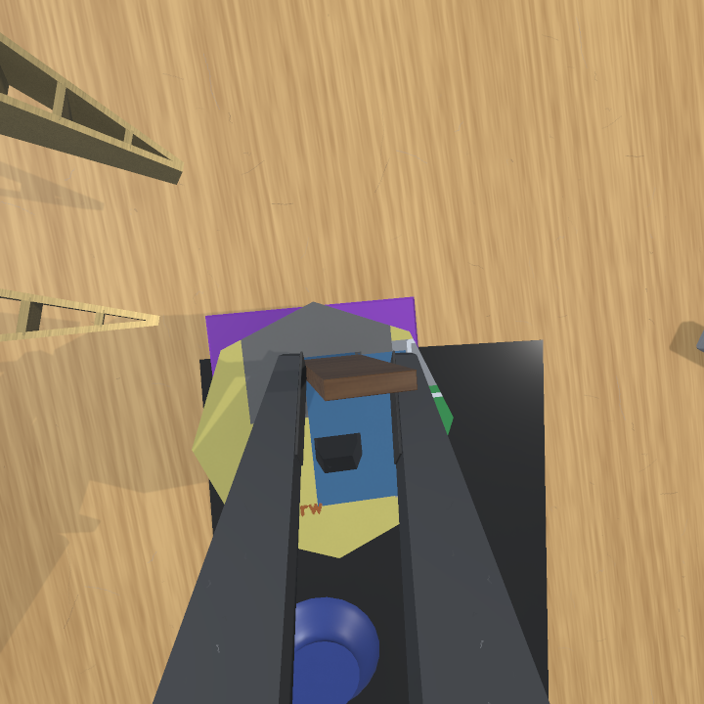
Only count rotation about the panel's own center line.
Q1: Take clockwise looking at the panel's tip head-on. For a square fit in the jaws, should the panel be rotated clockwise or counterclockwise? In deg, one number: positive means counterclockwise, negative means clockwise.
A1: +4

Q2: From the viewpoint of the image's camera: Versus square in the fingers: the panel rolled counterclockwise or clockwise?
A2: Counterclockwise
